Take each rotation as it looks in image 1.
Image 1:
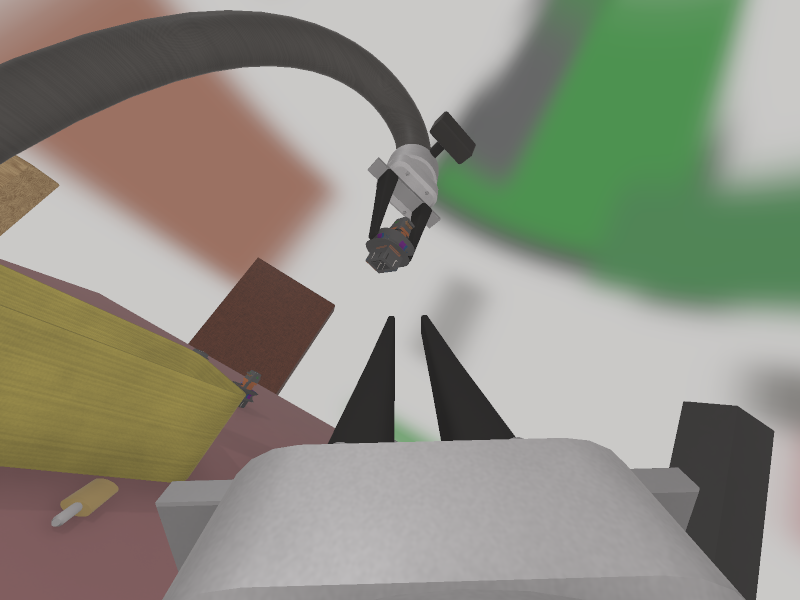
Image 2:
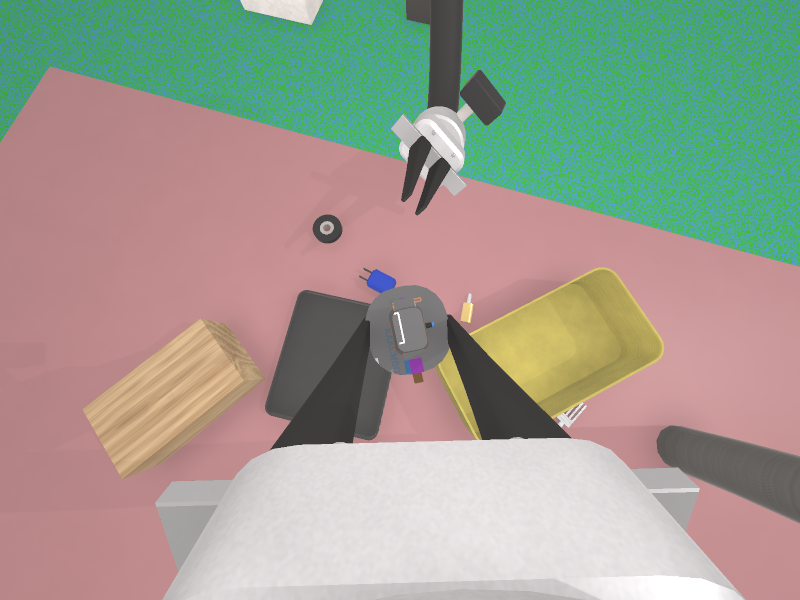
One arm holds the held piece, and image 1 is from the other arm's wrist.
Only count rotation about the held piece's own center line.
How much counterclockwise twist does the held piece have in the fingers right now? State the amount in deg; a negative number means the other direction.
-10
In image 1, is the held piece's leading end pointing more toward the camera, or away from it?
toward
